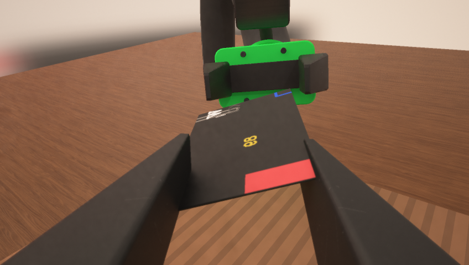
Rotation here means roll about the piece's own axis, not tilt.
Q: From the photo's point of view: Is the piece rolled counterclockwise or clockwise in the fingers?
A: Counterclockwise
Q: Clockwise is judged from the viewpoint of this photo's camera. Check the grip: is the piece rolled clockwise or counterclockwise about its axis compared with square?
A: Counterclockwise
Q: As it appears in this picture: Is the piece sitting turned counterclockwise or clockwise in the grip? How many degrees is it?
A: 19° counterclockwise
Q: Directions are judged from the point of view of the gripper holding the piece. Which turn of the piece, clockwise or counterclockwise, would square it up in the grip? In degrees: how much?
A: 19° clockwise
